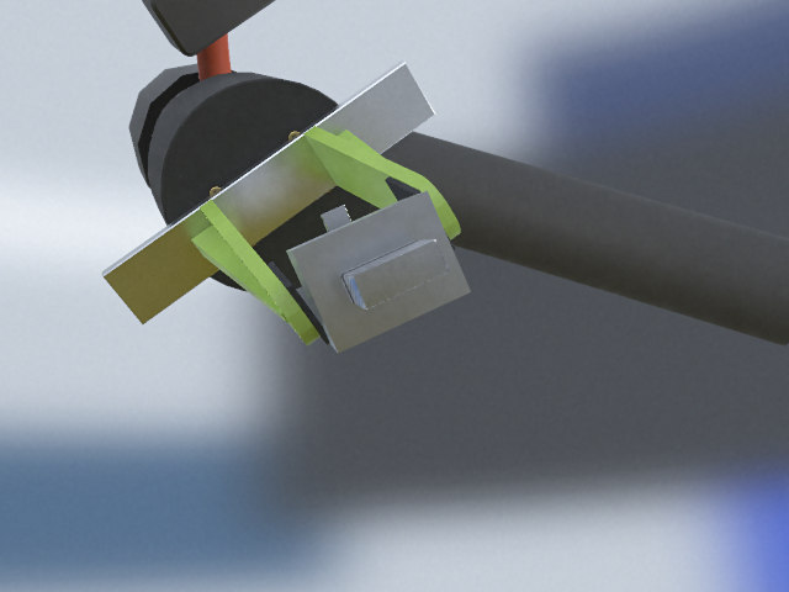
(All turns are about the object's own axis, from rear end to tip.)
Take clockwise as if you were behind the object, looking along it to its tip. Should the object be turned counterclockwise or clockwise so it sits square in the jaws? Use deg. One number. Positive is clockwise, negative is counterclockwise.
12
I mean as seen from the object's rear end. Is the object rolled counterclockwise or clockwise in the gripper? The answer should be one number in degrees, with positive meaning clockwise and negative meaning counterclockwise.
-12
